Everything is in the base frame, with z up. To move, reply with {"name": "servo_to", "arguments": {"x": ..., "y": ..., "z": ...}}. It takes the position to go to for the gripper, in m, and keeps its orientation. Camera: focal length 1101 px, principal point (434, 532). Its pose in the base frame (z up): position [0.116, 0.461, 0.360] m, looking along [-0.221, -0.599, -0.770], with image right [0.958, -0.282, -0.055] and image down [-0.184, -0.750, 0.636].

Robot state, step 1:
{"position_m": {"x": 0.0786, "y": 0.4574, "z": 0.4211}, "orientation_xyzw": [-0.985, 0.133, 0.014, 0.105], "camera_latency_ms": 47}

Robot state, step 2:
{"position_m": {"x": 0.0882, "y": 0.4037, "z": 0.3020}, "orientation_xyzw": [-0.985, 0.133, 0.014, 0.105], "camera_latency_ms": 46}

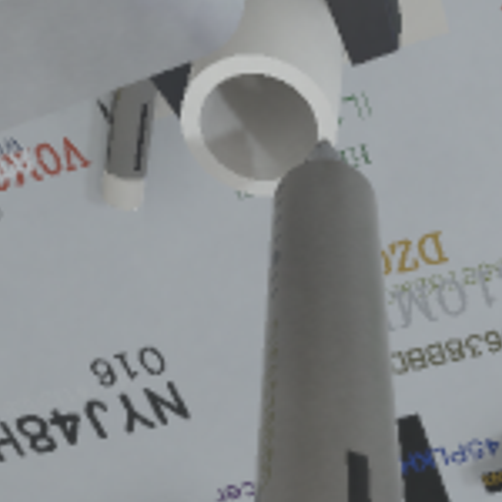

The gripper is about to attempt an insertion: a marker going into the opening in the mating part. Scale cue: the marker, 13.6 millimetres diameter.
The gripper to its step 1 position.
{"name": "servo_to", "arguments": {"x": 0.0786, "y": 0.4574, "z": 0.4211}}
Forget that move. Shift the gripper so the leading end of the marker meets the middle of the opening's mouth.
{"name": "servo_to", "arguments": {"x": 0.0793, "y": 0.4075, "z": 0.3002}}
